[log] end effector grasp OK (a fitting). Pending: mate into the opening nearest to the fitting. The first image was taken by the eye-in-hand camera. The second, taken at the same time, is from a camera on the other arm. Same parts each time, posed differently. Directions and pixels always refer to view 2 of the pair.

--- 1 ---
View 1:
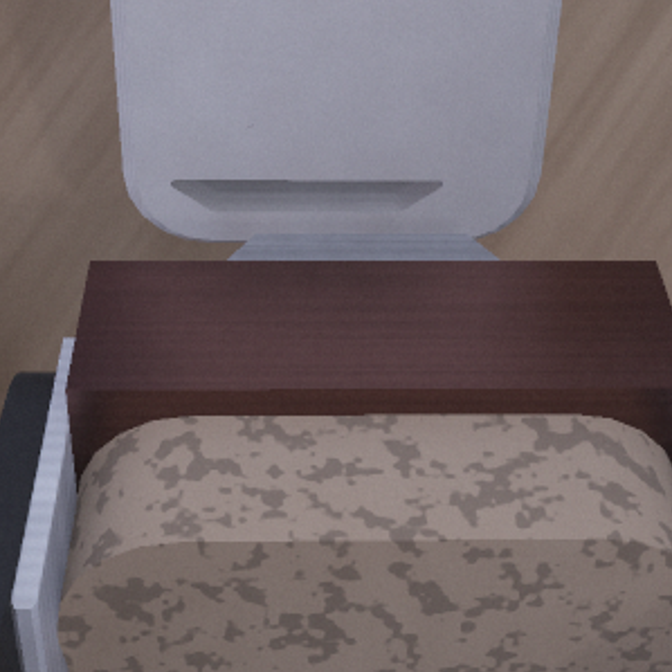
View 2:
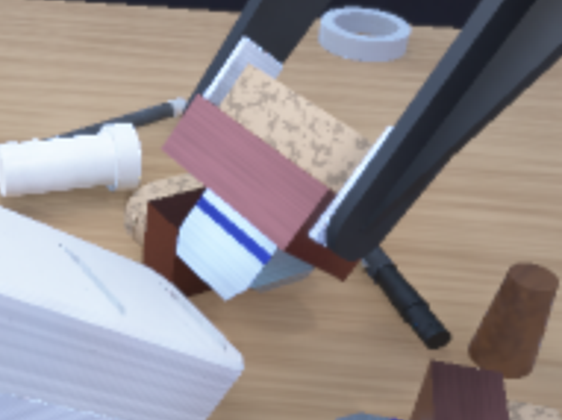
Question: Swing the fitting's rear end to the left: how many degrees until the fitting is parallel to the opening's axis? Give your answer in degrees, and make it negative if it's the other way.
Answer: 0.0

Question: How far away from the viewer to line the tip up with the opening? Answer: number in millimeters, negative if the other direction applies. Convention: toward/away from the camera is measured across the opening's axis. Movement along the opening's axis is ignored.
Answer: -4.2

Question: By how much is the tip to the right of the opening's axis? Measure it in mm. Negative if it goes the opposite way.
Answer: -5.0

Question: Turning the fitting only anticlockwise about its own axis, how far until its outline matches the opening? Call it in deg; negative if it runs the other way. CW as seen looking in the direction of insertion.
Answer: 0.0
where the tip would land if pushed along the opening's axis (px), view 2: [183, 304]
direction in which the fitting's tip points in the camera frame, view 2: [-0.55, 0.79, 0.27]

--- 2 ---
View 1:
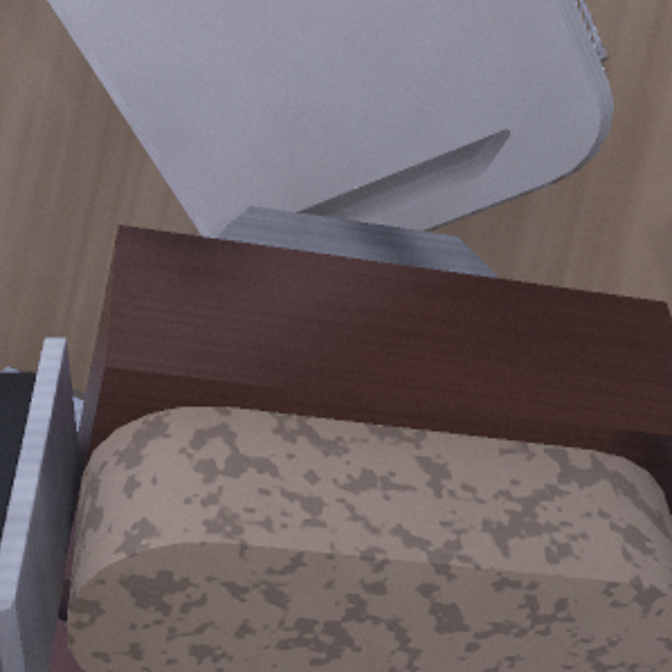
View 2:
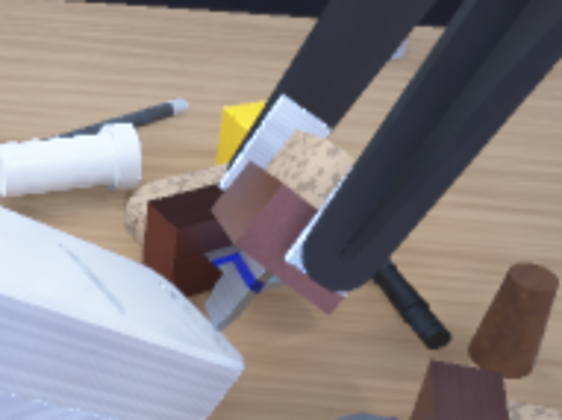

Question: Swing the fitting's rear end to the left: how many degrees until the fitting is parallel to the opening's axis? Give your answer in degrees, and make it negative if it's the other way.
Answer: +2.8

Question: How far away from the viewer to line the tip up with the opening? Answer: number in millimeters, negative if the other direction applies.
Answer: +2.2

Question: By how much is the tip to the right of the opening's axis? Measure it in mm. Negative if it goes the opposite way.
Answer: +4.5

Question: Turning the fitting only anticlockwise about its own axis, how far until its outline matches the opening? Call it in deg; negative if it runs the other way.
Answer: +38.4
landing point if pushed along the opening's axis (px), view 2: [207, 327]
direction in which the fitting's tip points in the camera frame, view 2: [-0.60, 0.77, 0.21]

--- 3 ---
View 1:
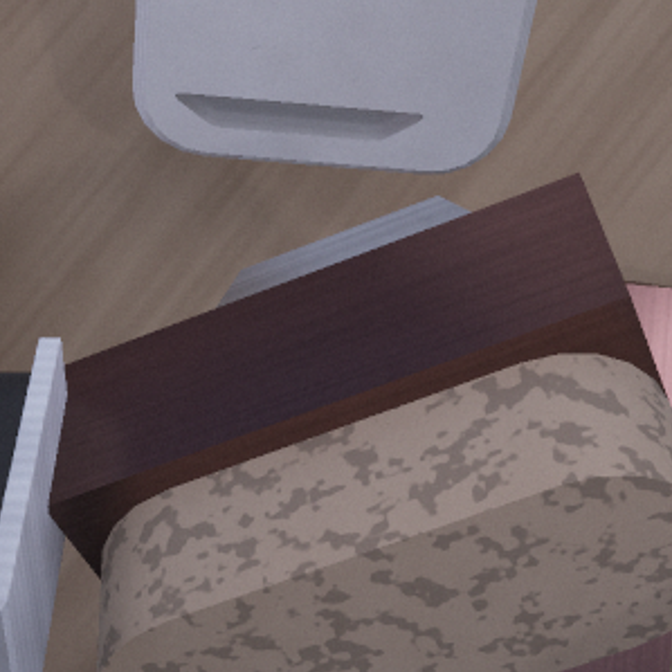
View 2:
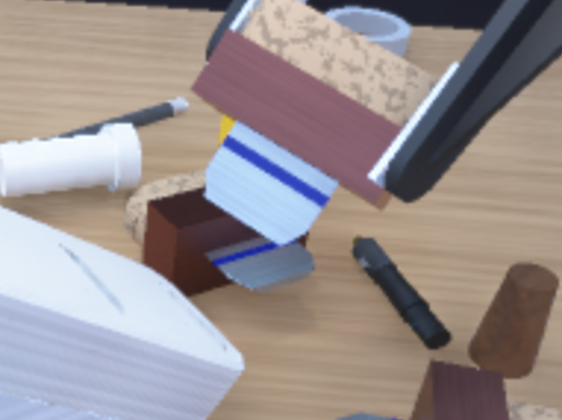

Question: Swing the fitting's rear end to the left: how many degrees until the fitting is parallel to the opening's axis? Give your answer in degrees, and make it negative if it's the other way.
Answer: -2.7

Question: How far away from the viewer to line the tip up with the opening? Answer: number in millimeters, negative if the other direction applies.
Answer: -1.9

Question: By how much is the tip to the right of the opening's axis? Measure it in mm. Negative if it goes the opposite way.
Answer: -4.9

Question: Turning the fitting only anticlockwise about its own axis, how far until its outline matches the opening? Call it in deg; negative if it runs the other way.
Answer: -28.7
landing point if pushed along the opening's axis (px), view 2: [182, 306]
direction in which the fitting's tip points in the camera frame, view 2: [-0.52, 0.83, 0.21]

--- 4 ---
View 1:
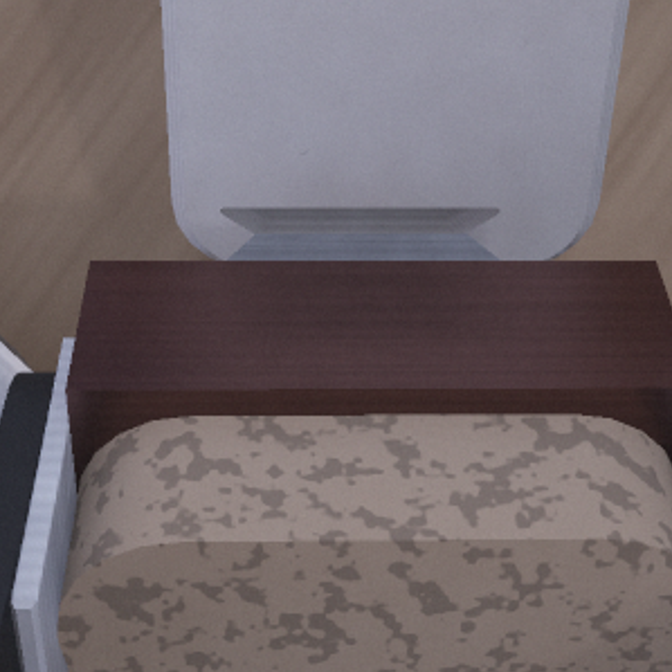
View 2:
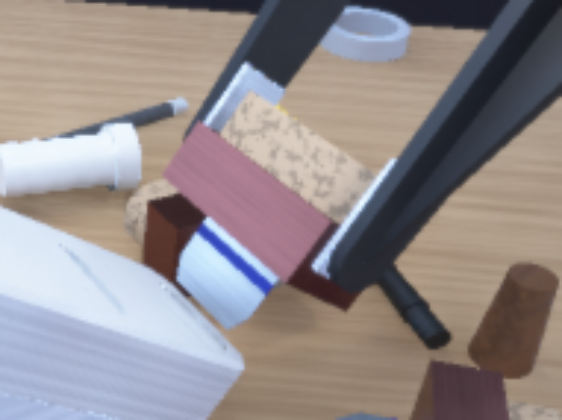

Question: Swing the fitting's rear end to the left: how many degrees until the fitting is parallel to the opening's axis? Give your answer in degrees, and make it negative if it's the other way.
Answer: 0.0

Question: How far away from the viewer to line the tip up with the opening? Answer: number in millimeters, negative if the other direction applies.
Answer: 0.0

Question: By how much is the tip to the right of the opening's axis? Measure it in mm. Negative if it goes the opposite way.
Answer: 0.0

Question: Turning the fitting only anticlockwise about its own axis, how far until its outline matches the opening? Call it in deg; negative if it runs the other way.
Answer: 0.0
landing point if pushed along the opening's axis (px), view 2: [195, 317]
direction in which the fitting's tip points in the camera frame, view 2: [-0.55, 0.79, 0.27]
